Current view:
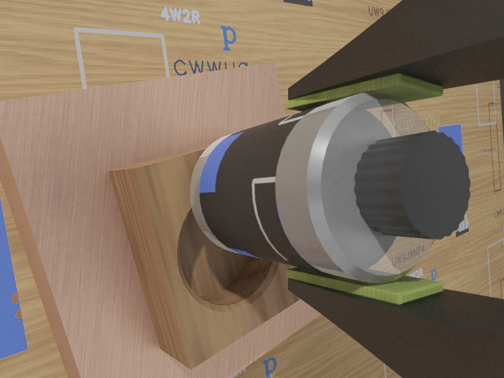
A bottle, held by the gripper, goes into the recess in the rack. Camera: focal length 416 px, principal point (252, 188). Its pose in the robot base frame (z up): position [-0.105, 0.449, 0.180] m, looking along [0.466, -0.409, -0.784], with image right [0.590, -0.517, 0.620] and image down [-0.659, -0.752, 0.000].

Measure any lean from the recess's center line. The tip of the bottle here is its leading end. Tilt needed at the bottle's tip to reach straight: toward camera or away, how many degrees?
Toward, 9°
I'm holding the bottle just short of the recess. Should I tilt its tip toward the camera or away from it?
Toward the camera.
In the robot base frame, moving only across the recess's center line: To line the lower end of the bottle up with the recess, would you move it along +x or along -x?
-x
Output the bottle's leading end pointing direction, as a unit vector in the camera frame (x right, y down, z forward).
[-0.50, 0.03, 0.87]
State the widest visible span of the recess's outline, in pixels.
119 px
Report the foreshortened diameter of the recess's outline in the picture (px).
94 px
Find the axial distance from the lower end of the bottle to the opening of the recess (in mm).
6.2 mm
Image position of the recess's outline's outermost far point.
(278, 249)
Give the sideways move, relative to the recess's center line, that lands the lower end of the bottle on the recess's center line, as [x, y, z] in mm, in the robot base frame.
[-13.1, -15.6, 0.0]
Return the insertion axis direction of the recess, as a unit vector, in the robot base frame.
[0.00, 0.00, -1.00]
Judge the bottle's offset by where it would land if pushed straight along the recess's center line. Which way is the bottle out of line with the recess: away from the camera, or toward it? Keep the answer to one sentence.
It is out of line toward the camera.
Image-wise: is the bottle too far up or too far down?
Too far up
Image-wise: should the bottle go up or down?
Down
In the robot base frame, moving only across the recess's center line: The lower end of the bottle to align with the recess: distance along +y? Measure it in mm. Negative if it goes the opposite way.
-15.6
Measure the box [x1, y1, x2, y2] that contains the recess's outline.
[182, 188, 278, 306]
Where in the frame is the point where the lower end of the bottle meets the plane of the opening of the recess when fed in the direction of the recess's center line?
(233, 192)
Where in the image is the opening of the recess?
(234, 246)
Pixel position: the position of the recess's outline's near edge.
(182, 244)
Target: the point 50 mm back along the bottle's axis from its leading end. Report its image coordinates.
(336, 189)
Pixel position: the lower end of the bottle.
(243, 192)
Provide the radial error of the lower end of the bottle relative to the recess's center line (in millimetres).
20.4 mm
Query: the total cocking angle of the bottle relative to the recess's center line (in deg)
9°
